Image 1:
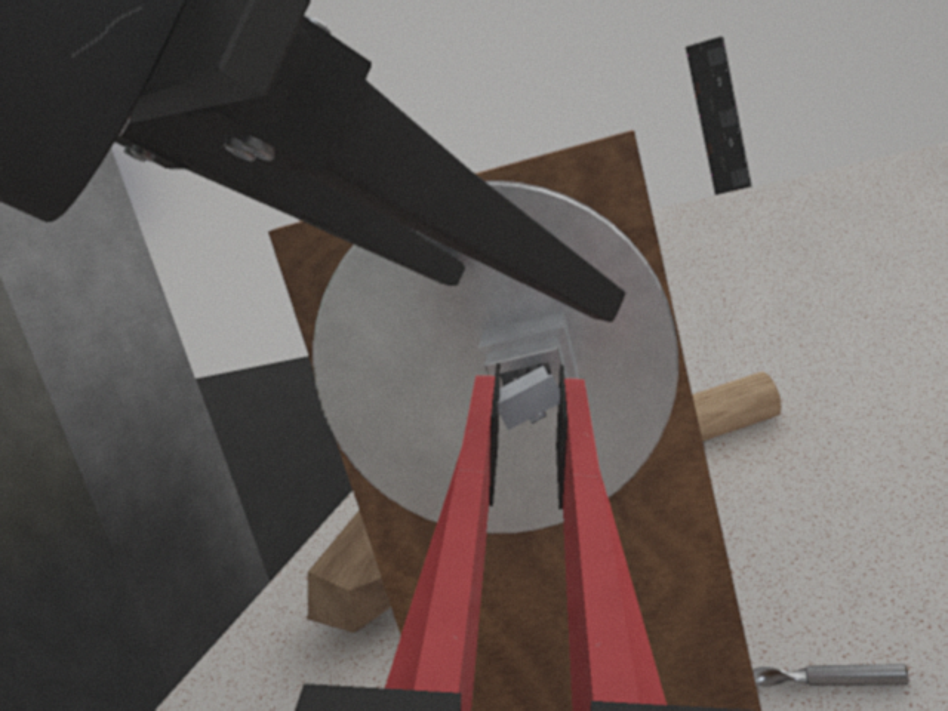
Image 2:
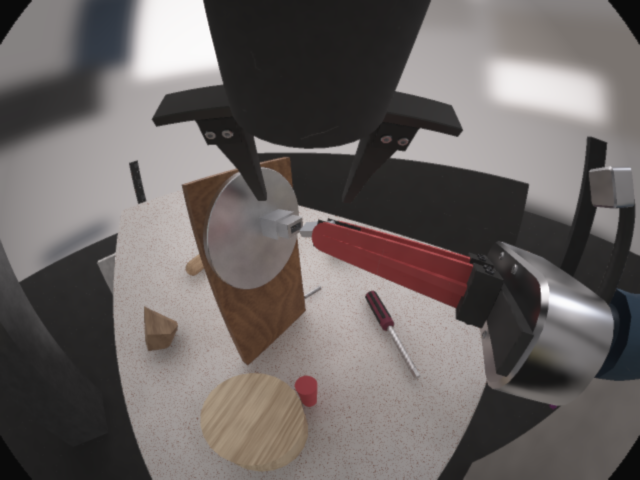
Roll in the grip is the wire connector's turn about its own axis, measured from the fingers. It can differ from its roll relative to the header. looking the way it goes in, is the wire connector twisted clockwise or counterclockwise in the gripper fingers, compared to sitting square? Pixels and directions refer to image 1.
counterclockwise
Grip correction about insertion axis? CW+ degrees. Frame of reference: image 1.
+29.7°
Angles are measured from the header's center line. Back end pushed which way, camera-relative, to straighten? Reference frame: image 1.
Away from the camera.
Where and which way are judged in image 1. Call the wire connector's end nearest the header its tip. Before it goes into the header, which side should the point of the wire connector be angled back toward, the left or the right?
It should be angled back toward the right.
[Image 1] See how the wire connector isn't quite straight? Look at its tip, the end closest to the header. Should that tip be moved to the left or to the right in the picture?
Right
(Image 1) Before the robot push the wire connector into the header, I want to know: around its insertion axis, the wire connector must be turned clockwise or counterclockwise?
Clockwise
